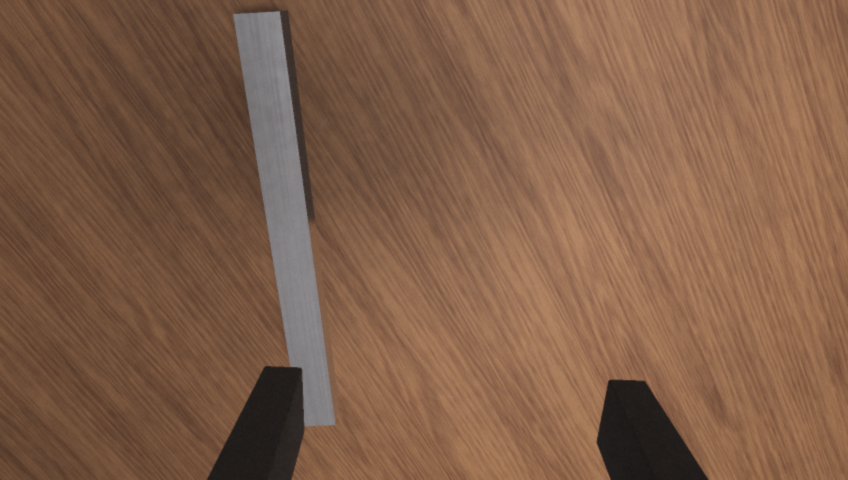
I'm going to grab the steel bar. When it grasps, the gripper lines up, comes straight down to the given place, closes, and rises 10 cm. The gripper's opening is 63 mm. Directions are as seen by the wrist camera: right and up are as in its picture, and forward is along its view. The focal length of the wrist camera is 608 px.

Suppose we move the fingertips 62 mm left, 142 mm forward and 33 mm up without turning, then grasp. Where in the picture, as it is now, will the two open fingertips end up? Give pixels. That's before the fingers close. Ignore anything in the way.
(226, 242) and (368, 248)

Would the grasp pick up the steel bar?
Yes.
